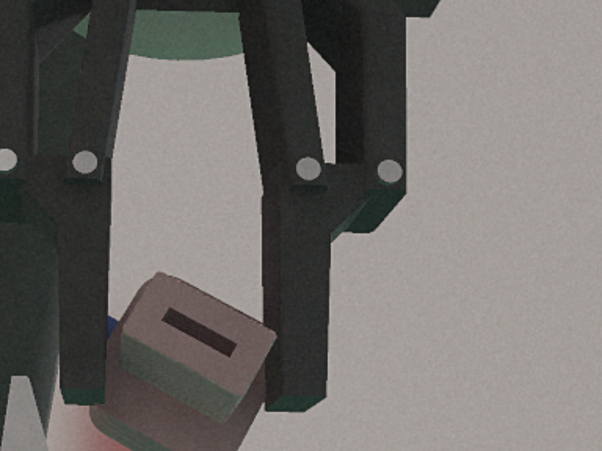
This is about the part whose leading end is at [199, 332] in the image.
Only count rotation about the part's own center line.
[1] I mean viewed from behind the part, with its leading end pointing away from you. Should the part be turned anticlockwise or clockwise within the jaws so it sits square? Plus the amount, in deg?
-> clockwise, 28 degrees
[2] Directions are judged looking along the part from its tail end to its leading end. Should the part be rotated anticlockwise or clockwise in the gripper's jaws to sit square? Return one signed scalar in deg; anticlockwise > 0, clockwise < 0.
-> -28
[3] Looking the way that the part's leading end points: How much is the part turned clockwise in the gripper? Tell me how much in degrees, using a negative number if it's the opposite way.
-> -28
